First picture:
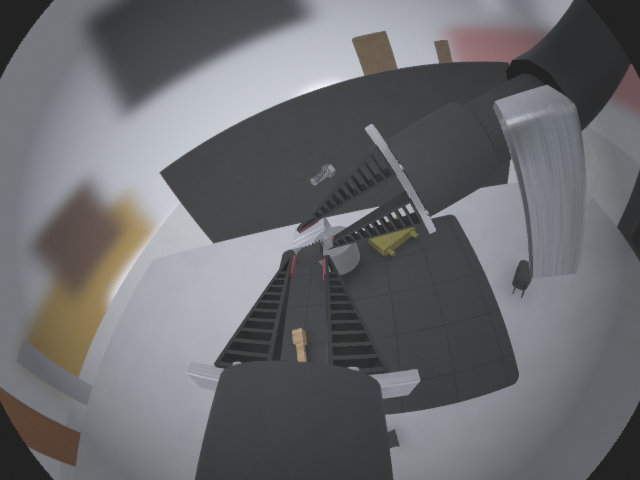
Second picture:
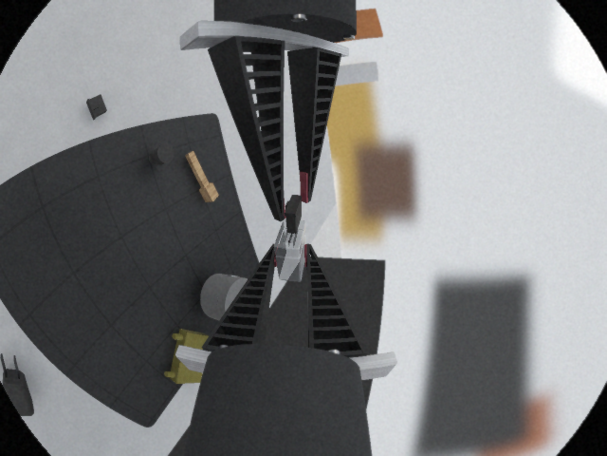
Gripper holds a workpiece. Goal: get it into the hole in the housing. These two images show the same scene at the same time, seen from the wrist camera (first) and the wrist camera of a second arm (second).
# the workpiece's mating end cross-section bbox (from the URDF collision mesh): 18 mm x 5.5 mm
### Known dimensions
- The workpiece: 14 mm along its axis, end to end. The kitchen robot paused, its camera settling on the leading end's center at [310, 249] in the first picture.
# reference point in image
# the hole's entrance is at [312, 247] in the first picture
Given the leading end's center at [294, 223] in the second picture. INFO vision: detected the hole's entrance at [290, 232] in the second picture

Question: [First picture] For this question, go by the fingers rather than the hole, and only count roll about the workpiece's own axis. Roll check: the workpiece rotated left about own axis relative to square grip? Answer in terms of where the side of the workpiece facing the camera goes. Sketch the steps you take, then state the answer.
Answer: Across its leading end, its midline runs from [299, 254] to [321, 244]
Square in the fingers, that would run from [297, 249] to [323, 249]
So it's rolled about 29° left
Answer: Yes
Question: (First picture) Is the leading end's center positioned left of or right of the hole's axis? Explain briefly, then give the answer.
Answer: Leading end at [310, 249], hole at [312, 247]
Gap along the axis ≈ 7.3 mm
Pushed straight in, it lands at [310, 243]
Its miss has a component of 2.0 px left
Scale that way ≈ 1.38 px/mm
Offset = 2.0 / 1.38 = 1.4 mm
Answer: Left
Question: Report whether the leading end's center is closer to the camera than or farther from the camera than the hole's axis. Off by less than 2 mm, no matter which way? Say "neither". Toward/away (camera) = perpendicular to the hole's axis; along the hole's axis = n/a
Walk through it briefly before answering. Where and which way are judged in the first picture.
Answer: The first picture: leading end at [310, 249], hole at [312, 247]
The second picture: leading end at [294, 223], hole at [290, 232]
Let g be the gap along the axis, d the offset away from the first picture's camera, and s the offset to the right in the first picture
s ≈ -1.4 mm
In the first picture it looks 1.6 mm out along the axis: 0.53 g + 0.85 d + 0.01 s = 1.6
In the second picture it looks 5.0 mm out along the axis: 0.77 g + 0.48 d - 0.42 s = 5.0
Solving: g = 7.4 mm, d = -2.7 mm
Answer: Closer
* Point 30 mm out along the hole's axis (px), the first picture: [310, 273]
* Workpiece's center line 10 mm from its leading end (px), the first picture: [309, 257]
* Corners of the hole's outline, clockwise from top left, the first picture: [299, 249], [321, 238], [325, 244], [303, 255]
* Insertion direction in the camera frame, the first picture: [0.01, -0.50, 0.86]
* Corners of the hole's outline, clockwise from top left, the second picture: [288, 223], [297, 223], [292, 243], [282, 242]
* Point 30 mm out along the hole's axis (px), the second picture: [287, 189]
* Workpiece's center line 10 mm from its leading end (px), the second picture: [294, 209]
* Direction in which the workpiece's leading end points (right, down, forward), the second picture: [0.02, 0.79, 0.62]
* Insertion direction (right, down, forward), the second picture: [0.02, 0.79, 0.62]
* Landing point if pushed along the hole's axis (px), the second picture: [295, 233]
